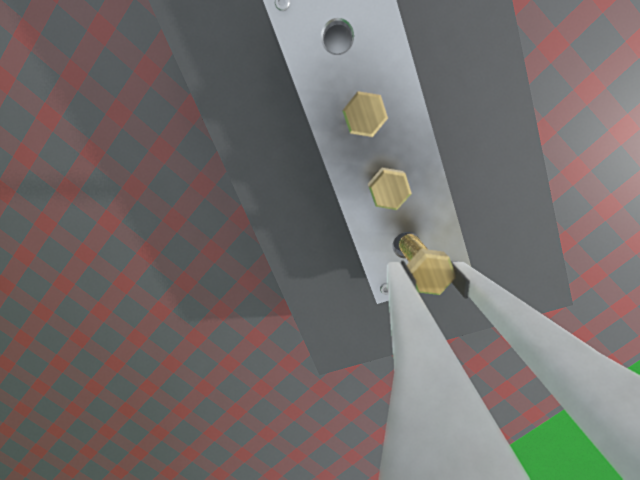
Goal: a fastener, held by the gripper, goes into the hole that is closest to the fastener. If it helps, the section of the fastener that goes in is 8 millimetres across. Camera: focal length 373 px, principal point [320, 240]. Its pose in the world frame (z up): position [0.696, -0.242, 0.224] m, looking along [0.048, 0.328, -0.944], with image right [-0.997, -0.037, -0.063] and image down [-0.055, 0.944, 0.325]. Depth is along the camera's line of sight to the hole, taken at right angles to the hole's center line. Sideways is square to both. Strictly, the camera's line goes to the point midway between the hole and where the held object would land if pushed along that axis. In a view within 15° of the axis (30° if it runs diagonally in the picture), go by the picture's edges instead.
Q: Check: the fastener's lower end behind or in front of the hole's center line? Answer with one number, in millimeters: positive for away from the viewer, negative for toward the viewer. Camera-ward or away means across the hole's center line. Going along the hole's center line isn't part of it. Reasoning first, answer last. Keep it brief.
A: Leading end at [409, 243], hole at [406, 245]
Gap along the axis ≈ 0.4 mm
Pushed straight in, it lands at [408, 243]
Its miss has a component of 1.1 px toward the viewer
Scale that way ≈ 2.46 px/mm
Offset = 1.1 / 2.46 = 0.4 mm
Final answer: -0.4
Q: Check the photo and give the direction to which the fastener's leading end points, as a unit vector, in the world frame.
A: [0.06, 0.04, -1.00]
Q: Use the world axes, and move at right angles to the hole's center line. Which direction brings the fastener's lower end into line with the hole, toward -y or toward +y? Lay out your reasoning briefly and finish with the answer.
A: Move to the right ≈ -1.1 mm, along [-0.87, -0.49, 0.00]
Move away from the viewer ≈ 0.4 mm, along [-0.49, 0.87, 0.00]
y: -1.1 × -0.49 + 0.4 × 0.87 = 0.9 mm
Final answer: +y
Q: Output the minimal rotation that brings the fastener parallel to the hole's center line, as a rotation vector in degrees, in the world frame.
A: [-2, 4, 0]
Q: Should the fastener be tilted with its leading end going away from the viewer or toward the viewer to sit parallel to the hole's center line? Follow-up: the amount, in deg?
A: 0°
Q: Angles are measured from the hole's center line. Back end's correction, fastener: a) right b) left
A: b
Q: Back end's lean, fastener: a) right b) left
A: a
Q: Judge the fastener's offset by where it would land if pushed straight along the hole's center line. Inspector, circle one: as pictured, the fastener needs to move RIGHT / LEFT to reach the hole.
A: Left
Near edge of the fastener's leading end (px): [405, 235]
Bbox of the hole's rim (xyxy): [394, 233, 419, 257]
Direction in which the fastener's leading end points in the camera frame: [0.00, -0.29, 0.96]
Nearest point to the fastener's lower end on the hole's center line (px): [406, 245]
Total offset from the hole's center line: 1.2 mm
